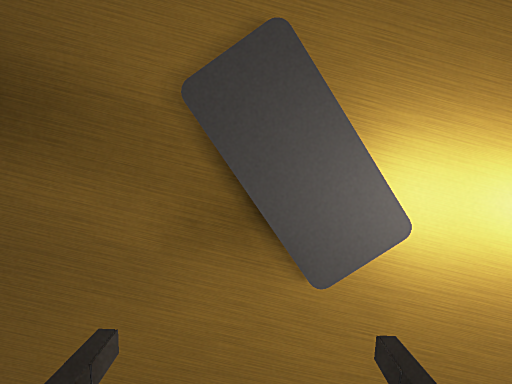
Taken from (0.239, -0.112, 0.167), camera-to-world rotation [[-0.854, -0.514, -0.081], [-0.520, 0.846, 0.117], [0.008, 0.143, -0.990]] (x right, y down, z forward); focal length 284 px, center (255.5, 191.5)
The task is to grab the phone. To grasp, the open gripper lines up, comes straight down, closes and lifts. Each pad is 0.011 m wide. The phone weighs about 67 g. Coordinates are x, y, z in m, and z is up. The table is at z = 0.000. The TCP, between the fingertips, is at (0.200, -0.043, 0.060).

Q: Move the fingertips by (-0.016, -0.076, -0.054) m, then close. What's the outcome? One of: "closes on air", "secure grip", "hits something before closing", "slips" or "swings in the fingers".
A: hits something before closing
